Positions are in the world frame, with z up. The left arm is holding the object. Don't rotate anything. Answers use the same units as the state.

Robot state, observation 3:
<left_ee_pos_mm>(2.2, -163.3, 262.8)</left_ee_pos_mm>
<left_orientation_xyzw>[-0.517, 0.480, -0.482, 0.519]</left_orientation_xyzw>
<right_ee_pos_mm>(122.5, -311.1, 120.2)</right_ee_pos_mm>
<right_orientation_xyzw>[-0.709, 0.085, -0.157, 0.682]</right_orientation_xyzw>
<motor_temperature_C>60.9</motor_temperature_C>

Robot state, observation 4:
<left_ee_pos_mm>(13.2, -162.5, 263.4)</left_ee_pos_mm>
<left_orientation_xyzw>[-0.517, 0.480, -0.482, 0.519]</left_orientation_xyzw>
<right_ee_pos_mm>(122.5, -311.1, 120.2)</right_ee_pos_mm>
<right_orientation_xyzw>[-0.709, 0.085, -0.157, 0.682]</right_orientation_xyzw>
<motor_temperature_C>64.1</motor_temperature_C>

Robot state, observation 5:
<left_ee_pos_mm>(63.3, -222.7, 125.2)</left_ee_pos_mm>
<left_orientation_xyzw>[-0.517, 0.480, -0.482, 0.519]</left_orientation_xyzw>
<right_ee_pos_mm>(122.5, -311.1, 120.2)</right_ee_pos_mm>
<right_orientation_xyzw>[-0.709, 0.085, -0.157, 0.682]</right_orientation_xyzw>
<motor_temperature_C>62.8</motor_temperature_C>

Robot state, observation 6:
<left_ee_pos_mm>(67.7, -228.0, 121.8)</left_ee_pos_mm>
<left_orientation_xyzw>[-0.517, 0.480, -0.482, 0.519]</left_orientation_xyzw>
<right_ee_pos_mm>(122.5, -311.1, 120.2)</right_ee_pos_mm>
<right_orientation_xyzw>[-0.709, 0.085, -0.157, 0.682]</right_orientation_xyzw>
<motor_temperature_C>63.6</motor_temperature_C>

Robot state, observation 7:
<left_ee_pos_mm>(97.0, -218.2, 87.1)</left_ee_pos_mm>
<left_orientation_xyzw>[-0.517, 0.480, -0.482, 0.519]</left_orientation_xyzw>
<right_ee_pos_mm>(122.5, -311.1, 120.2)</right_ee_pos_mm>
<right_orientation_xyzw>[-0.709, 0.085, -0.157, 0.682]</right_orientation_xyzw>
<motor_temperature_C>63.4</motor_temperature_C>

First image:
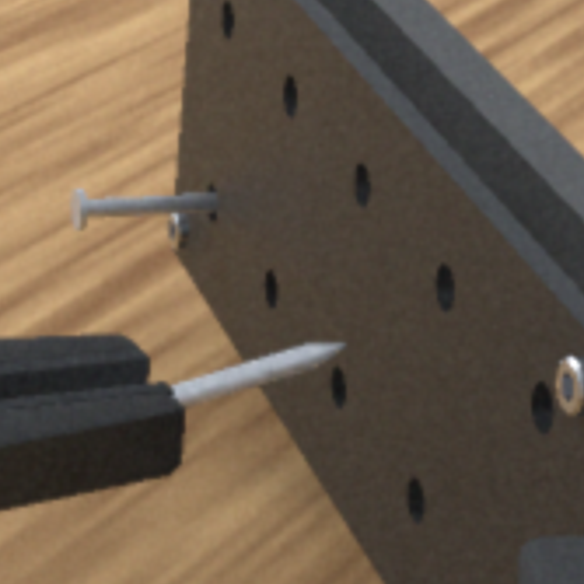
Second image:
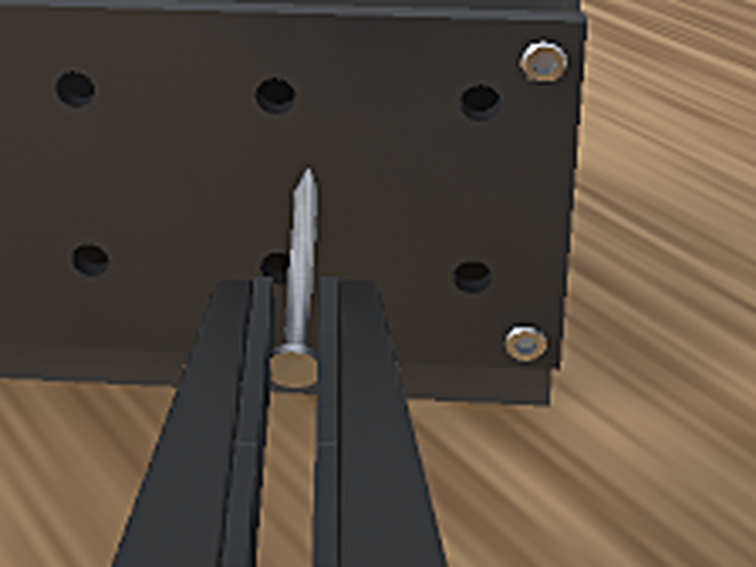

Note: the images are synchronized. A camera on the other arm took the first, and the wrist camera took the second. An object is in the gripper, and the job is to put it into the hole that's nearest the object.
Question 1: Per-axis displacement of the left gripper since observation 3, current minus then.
(94.8, -54.9, -175.7)
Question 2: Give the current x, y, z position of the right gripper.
(122.5, -311.1, 120.2)
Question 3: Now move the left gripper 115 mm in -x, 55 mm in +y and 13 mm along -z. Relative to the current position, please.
(-115.0, 55.0, -13.0)
